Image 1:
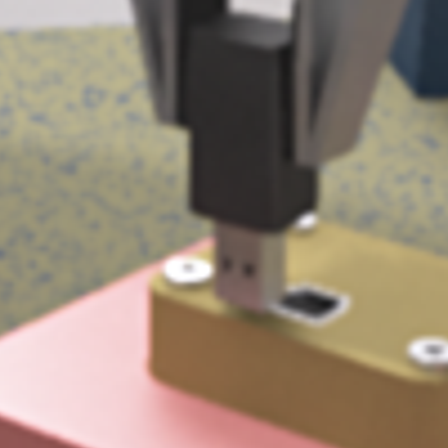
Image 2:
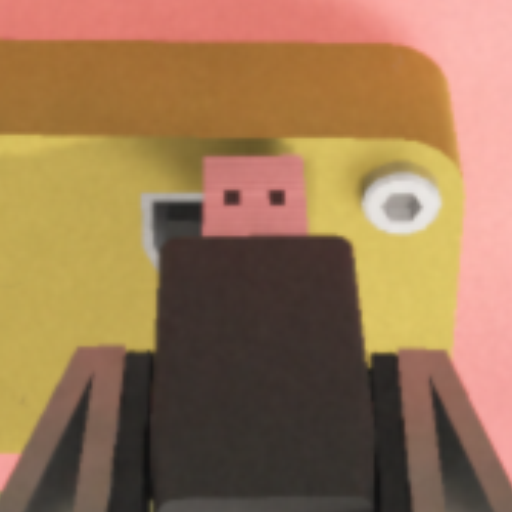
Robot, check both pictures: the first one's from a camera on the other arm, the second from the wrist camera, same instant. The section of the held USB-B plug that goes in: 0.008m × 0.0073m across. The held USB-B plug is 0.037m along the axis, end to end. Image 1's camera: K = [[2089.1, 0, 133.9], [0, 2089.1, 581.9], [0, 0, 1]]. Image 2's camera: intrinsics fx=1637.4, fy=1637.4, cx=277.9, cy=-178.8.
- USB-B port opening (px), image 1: (307, 302)
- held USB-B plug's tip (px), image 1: (254, 297)
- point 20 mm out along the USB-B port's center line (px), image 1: (317, 161)
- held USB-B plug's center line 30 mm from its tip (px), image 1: (253, 79)
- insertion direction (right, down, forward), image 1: [-0.02, 0.85, 0.52]
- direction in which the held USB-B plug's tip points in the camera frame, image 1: [0.04, 0.84, 0.54]
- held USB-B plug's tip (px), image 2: (252, 190)
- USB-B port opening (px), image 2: (204, 237)
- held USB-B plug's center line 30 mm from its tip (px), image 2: (262, 474)
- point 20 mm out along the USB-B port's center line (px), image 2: (193, 422)
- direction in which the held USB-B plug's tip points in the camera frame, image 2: [-0.03, -0.42, 0.91]
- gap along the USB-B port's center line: 1.8 mm
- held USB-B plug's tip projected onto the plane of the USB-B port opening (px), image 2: (253, 176)
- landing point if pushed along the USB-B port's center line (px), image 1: (253, 310)

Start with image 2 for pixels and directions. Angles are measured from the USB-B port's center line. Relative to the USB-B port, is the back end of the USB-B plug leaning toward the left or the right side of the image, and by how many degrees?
Toward the right side, 2 degrees

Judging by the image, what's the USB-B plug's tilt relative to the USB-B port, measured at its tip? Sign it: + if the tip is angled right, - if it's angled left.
-2°

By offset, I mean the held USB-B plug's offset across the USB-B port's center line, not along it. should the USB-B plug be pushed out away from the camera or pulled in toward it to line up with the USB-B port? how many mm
pushed out away from the camera, 6.9 mm

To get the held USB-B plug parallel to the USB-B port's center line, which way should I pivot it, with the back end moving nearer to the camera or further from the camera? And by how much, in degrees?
further, 3°

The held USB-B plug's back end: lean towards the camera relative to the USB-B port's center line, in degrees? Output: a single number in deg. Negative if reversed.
3
